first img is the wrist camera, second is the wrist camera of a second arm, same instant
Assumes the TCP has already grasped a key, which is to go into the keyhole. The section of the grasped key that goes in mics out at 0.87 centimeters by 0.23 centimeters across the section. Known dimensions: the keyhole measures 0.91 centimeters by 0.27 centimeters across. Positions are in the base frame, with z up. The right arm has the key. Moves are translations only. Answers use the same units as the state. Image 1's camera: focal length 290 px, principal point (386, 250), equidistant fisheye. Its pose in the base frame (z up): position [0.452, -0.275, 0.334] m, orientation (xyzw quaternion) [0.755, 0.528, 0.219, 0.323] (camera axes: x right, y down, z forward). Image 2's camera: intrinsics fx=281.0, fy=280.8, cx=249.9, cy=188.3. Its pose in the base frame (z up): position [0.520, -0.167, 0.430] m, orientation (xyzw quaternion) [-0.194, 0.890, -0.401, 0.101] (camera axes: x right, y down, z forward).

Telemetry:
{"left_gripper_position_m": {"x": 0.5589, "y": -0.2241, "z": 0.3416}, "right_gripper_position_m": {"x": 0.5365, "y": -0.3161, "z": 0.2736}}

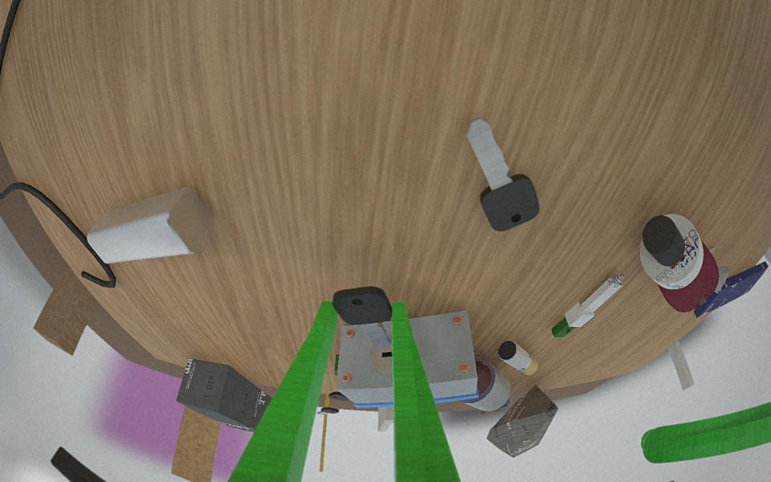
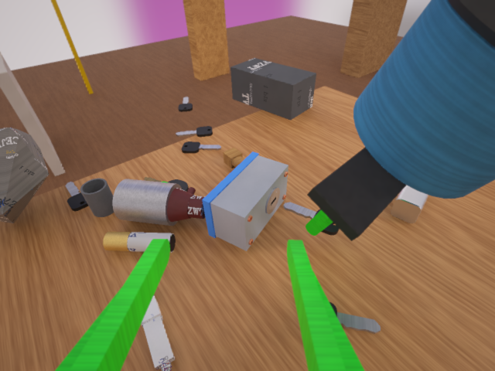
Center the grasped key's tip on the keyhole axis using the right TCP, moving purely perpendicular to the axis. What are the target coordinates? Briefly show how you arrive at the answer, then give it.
Now at {"x": 0.5365, "y": -0.3161, "z": 0.2736}
Move by {"x": 0.0000, "y": 0.0000, "z": 0.0001}
x: 0.5365 + 0.0000 = 0.5365
y: -0.3161 + 0.0000 = -0.3161
z: 0.2736 + 0.0001 = 0.2737
Final answer: {"x": 0.5365, "y": -0.3161, "z": 0.2737}
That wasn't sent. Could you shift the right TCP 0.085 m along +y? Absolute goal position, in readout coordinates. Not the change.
{"x": 0.5365, "y": -0.2311, "z": 0.2736}
